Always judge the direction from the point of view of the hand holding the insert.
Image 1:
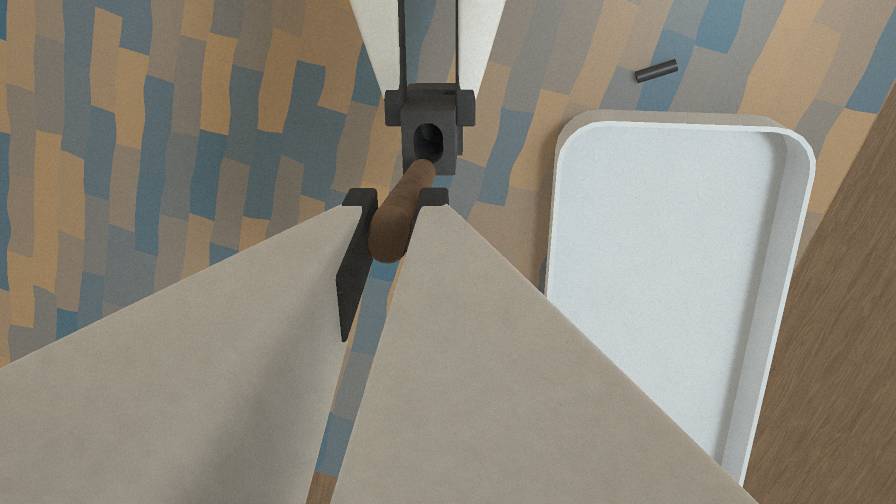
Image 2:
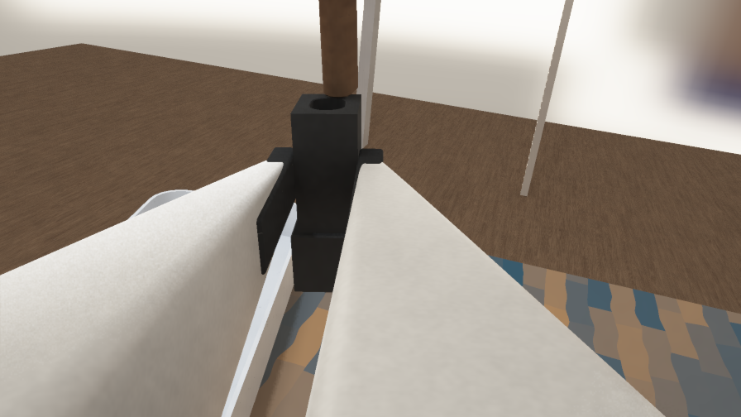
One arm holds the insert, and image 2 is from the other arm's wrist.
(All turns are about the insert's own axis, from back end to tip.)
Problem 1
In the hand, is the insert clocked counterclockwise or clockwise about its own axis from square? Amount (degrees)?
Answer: 18 deg clockwise
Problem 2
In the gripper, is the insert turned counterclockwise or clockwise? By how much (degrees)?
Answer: 18 deg clockwise
